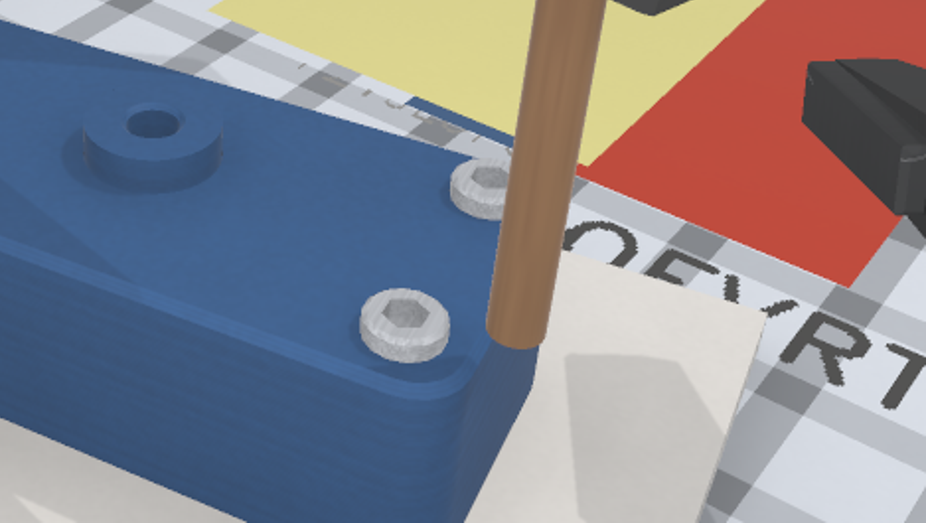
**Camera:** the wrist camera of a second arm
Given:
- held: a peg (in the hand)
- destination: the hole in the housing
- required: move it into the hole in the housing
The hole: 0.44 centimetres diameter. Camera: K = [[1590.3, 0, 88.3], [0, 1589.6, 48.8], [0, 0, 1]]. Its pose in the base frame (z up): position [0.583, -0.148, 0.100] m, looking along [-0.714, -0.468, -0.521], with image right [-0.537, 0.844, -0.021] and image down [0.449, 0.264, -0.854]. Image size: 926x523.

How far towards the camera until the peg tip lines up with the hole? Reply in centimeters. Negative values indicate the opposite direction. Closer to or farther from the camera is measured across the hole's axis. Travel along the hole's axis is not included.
-2.28
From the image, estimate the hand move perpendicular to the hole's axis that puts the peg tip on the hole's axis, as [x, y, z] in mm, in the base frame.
[-10.0, -34.5, 0.0]
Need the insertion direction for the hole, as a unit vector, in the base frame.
[0.00, 0.00, -1.00]
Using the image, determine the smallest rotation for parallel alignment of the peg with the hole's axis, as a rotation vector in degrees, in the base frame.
[1, 0, 0]
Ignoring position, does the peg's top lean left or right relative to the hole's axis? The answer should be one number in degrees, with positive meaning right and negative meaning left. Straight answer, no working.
0
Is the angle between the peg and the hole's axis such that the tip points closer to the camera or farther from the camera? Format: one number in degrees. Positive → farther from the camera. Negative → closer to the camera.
0
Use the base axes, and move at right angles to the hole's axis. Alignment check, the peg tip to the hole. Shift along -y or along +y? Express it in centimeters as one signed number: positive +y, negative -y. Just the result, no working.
-3.45
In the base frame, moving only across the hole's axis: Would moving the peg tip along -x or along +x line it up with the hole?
-x
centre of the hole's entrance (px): (152, 119)
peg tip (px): (515, 328)
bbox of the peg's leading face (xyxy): [485, 309, 545, 348]
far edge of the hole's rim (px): (156, 105)
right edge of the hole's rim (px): (179, 121)
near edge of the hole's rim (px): (149, 134)
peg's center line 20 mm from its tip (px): (557, 82)
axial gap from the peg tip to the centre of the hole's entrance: 0.06 cm
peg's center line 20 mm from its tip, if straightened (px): (554, 80)
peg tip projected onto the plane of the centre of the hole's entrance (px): (514, 335)
